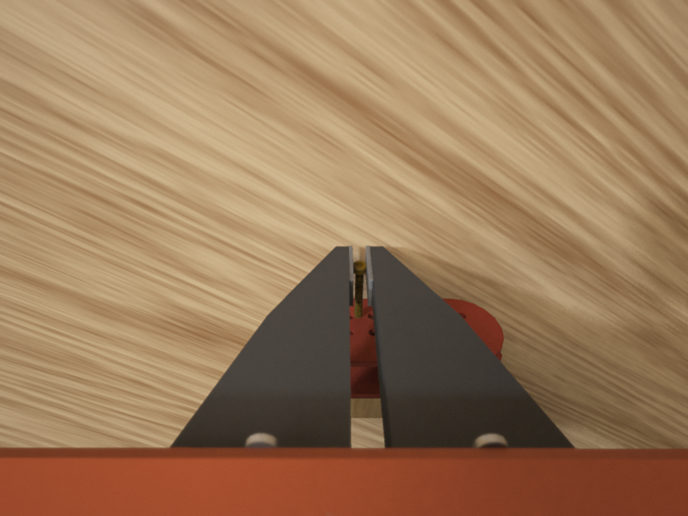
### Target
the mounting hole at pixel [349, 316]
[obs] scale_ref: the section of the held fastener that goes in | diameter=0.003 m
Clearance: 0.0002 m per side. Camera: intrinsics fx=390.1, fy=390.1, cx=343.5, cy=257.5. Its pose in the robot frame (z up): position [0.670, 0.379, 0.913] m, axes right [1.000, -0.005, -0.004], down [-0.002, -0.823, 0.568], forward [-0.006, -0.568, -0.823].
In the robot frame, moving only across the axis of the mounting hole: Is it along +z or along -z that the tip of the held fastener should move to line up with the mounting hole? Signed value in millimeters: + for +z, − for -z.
0.0
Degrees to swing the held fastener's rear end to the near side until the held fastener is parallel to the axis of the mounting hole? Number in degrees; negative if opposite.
-9
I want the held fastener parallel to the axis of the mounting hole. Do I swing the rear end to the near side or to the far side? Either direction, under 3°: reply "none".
far side
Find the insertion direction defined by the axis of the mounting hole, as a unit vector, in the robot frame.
[0.00, -1.00, 0.00]
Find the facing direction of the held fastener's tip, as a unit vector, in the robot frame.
[0.00, -0.99, -0.15]
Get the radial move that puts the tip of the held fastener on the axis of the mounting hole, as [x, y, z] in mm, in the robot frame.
[-3.2, 0.0, 0.0]
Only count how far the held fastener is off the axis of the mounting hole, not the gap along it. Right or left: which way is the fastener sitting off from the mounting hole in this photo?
right
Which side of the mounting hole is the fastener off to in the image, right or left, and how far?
Right, 3.2 mm
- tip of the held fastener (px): (358, 315)
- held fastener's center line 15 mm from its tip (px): (359, 288)
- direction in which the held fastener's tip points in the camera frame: [0.01, 0.73, 0.69]
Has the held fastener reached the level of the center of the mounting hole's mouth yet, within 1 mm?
yes
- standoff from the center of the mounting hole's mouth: 0.4 mm
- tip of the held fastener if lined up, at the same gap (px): (349, 315)
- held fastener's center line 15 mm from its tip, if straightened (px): (359, 283)
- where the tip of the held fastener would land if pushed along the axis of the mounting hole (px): (358, 316)
